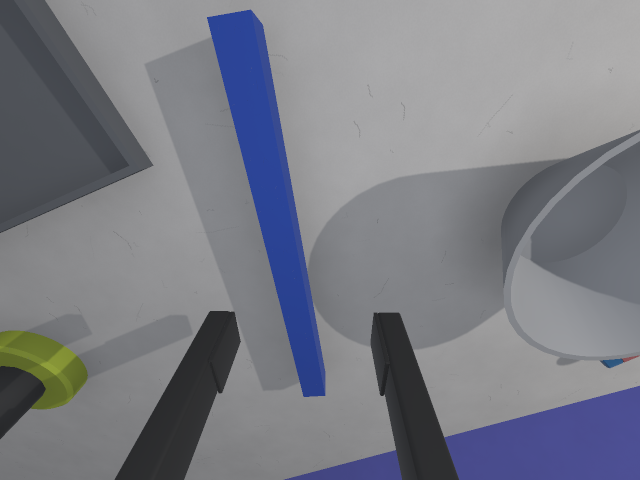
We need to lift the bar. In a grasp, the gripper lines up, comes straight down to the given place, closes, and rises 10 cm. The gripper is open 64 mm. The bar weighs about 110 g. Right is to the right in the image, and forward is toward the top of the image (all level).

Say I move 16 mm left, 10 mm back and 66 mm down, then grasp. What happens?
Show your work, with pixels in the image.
Open fingertips: (244, 267) and (333, 268)
Their height above the table: 10 mm
Way in: clear.
The fingers overlap it by 14 mm from their tips.
Width at the pads: 21 mm
Once gripped, the pads press on it about 5° from head-on.
Weight: about 110 g
Center of mass: (288, 262), 5 mm horizontally from the middle of where it's gripped
The pads can hold that.
Answer: It's held firmly, and lifts cleanly.
